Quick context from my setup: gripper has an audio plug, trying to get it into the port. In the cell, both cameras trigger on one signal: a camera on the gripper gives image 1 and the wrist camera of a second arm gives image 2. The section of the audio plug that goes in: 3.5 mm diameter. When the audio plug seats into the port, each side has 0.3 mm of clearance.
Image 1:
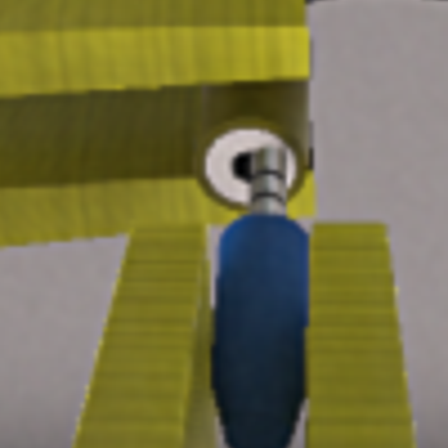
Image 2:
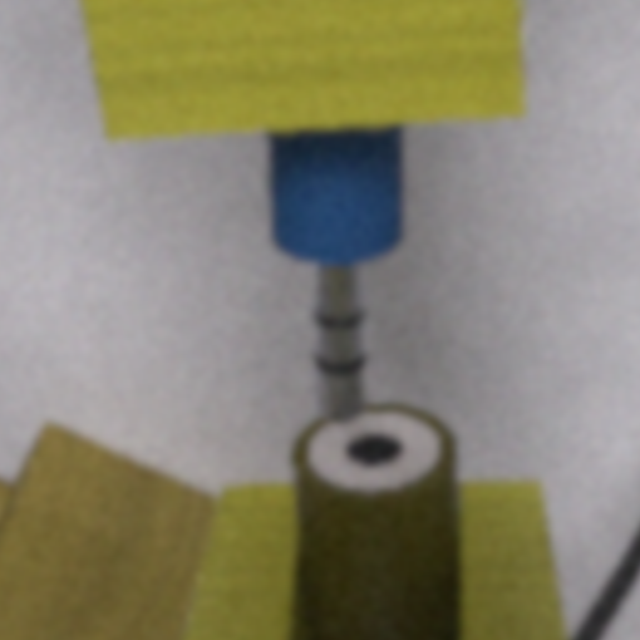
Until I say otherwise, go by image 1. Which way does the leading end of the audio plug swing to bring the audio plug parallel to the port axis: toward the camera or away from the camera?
away

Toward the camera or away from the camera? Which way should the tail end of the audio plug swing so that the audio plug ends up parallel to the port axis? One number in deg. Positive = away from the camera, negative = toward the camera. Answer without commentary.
-2

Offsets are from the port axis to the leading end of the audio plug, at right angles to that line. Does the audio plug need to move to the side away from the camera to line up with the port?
Yes
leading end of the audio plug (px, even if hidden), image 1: [268, 157]
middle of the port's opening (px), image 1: [250, 166]
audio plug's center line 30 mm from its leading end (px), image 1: [260, 371]
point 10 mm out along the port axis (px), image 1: [245, 227]
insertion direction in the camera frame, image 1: [0.02, -0.65, 0.76]
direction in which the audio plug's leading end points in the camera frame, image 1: [0.01, -0.67, 0.74]
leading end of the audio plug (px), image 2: [341, 413]
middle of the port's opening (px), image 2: [374, 450]
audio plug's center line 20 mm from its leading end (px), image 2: [336, 149]
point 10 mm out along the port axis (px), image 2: [367, 325]
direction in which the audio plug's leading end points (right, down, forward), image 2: [-0.02, 0.75, 0.66]
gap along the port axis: 1.7 mm
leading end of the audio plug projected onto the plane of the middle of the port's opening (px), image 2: [342, 433]
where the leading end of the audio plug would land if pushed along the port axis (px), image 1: [269, 147]
